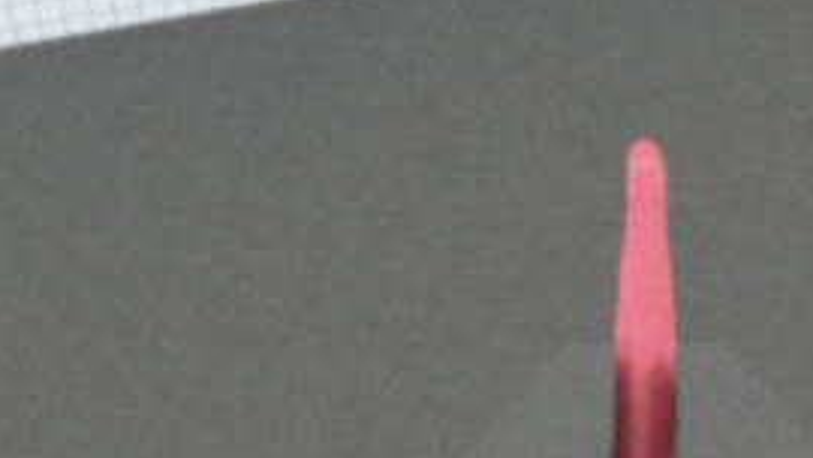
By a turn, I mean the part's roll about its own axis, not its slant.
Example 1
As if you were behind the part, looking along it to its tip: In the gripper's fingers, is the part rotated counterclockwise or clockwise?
Counterclockwise

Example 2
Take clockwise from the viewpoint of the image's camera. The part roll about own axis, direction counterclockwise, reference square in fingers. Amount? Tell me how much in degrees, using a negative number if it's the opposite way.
+17
